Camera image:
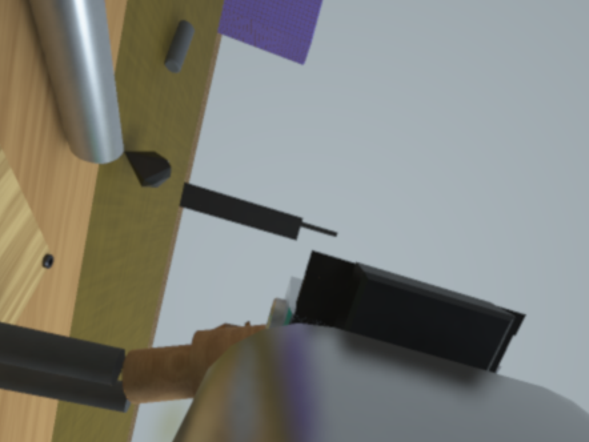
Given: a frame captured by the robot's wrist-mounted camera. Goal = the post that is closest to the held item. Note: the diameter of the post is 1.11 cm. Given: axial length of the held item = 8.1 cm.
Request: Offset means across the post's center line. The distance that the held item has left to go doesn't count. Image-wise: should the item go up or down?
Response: Up

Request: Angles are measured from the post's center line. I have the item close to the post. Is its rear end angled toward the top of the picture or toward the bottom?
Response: Top

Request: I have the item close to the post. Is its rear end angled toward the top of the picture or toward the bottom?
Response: Top

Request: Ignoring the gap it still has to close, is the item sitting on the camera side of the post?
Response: No

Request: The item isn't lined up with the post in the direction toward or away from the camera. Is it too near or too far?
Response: Too far

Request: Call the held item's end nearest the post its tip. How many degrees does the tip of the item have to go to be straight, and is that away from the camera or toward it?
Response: 14°, toward the camera

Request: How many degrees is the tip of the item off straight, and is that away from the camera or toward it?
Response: 14°, away from the camera
